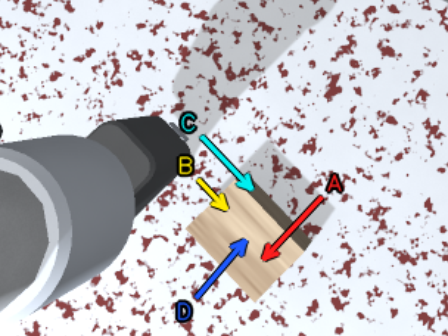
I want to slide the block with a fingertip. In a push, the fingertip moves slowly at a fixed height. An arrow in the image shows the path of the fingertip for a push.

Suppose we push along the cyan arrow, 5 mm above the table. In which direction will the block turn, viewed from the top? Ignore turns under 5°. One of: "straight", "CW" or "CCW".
CW
